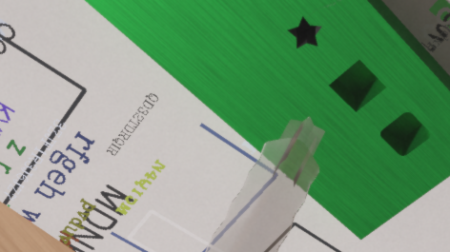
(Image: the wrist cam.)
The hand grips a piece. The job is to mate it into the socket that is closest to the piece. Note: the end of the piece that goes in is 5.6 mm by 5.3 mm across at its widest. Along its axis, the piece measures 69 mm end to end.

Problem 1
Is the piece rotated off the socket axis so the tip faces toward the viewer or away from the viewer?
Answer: toward
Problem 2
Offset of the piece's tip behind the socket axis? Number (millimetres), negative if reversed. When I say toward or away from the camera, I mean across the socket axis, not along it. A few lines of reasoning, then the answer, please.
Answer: Tip at (307, 129), socket at (305, 33)
Gap along the axis ≈ 29.3 mm
Pushed straight in, it lands at (309, 49)
Its miss has a component of 15.7 px away from the viewer
Scale that way ≈ 5.18 px/mm
Offset = 15.7 / 5.18 = 3.0 mm
Answer: 3.0
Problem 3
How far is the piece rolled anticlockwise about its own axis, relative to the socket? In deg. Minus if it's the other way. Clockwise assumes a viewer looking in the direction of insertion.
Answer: -17
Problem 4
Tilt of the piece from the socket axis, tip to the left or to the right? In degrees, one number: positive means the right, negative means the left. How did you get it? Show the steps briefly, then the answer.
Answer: Tip at (307, 129)
20 mm back along its center line: (257, 223)
If it were straight, that would be at (305, 204)
The difference has a component of 48.9 px to the left
At about 7.5 px/mm, that's 48.9 / 7.5 = 6.5 mm
Its tail end leans asin(6.5 / 20) = 19° that way, so its tip points to the right
Answer: 19
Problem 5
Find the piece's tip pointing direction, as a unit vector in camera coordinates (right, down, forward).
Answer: [0.31, -0.73, 0.61]
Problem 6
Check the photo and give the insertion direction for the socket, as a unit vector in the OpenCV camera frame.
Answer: [-0.03, -0.60, 0.80]
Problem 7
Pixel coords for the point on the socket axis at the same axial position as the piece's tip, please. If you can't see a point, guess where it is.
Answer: (302, 111)
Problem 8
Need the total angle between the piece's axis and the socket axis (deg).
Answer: 23°
